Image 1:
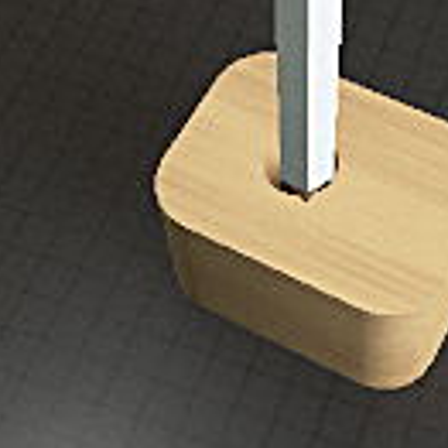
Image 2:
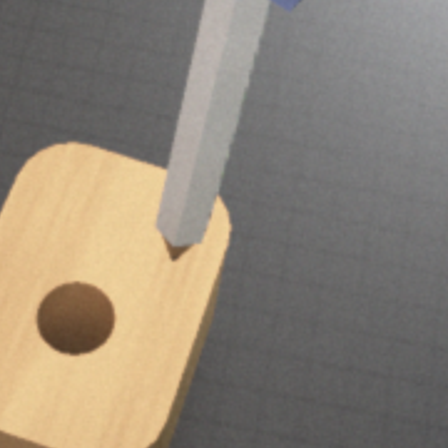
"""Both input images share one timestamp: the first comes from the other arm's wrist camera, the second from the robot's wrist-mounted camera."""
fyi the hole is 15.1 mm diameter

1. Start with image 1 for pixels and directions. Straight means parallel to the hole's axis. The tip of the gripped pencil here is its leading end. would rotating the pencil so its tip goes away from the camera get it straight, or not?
no
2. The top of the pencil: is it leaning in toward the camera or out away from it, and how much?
In toward the camera, 4 degrees
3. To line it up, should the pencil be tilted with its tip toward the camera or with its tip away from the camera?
Tilt it 4° with its tip toward the camera.
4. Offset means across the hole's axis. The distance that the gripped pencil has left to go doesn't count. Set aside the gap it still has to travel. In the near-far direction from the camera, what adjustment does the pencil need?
Move it farther from the camera.
